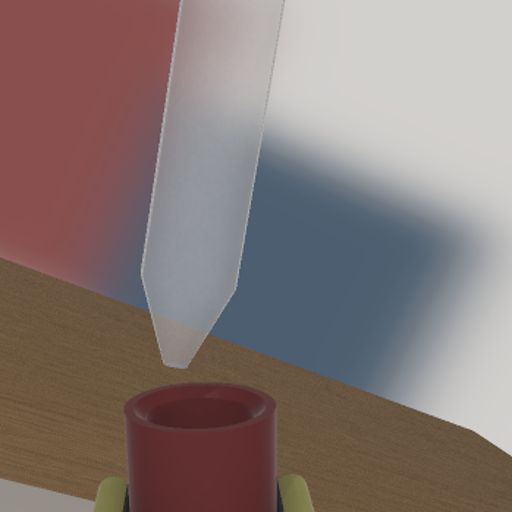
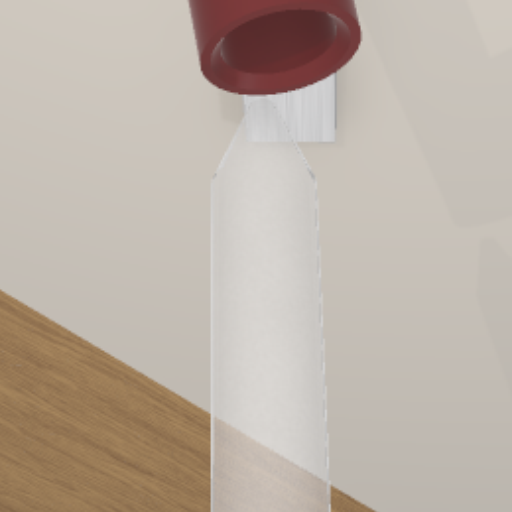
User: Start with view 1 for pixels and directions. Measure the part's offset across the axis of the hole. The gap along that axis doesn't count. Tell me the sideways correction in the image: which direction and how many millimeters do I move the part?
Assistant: Right, 3.9 mm

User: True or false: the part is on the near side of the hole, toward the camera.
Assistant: False

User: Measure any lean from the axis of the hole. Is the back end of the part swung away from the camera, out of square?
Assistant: Yes

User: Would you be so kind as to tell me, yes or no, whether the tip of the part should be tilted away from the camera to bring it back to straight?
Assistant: Yes

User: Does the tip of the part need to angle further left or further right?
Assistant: Further right

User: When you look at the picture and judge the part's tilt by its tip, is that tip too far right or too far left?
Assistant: The tip is too far left.

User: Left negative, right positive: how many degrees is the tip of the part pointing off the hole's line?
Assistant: -10.9°
